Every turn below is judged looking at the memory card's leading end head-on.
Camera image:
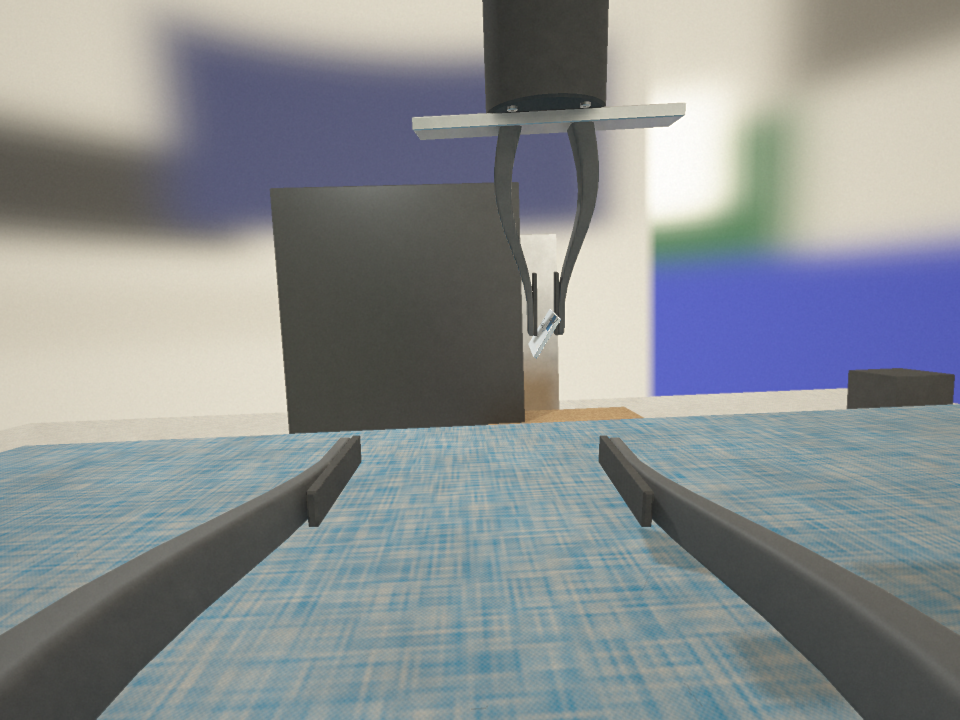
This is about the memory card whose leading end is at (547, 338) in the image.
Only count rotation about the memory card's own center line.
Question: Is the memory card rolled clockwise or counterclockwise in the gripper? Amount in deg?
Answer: 32° clockwise
